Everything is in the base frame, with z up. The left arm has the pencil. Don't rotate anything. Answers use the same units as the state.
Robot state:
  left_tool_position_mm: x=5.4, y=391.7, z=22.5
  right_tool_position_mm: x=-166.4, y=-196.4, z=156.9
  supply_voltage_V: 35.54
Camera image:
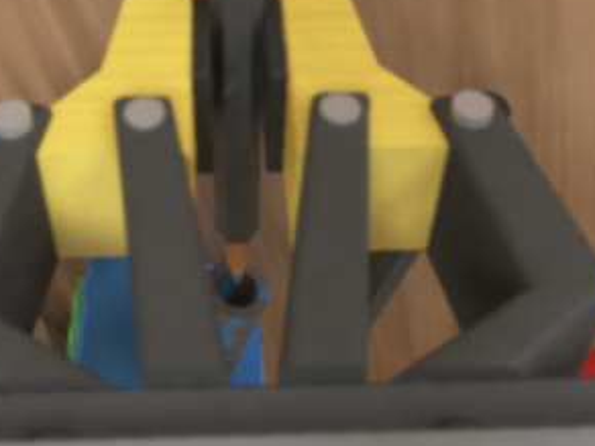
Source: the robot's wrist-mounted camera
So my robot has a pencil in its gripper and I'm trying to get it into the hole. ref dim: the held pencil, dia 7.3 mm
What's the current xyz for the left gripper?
x=5.4, y=391.7, z=22.5
